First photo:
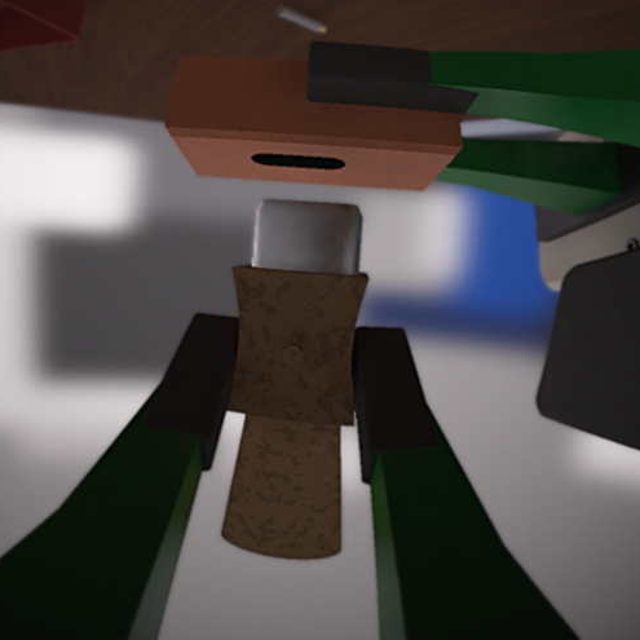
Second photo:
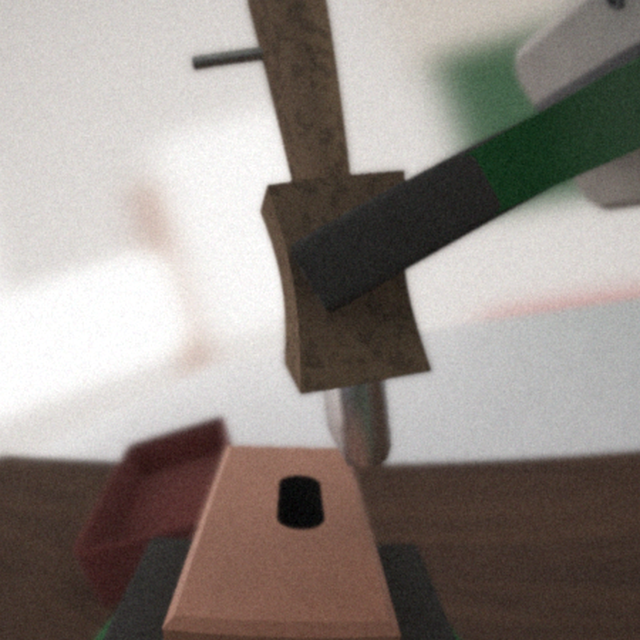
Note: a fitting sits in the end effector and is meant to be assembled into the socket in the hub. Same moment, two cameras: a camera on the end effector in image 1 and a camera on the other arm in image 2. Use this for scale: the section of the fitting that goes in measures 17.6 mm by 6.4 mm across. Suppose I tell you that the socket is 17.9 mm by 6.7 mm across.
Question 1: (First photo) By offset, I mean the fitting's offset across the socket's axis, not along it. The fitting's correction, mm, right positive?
-2.6 mm

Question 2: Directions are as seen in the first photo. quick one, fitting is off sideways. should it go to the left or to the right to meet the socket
to the left

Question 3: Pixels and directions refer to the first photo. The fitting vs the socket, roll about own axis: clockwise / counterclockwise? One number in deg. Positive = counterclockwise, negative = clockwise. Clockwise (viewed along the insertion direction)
6

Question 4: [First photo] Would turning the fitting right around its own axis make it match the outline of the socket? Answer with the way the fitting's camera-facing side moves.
Yes

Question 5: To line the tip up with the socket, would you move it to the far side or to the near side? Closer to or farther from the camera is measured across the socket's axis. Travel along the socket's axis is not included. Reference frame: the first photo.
Far side

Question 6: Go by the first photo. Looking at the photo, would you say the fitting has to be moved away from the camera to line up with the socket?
Yes

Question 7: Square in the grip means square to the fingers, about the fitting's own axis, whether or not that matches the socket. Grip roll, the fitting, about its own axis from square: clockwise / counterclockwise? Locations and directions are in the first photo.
Counterclockwise

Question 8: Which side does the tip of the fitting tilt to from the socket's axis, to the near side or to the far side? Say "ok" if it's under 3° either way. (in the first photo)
Near side
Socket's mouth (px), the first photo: (298, 161)
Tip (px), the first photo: (310, 202)
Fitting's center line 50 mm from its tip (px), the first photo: (286, 481)
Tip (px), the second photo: (358, 445)
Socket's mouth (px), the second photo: (300, 499)
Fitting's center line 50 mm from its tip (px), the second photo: (302, 80)
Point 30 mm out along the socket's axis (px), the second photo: (306, 294)
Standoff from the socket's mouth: 9.9 mm
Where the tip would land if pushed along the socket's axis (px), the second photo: (352, 508)
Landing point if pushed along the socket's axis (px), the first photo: (313, 147)

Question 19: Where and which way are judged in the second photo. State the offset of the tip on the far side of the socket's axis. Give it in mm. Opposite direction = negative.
-2.0

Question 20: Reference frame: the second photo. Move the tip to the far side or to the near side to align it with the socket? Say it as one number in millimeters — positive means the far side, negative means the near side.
2.0
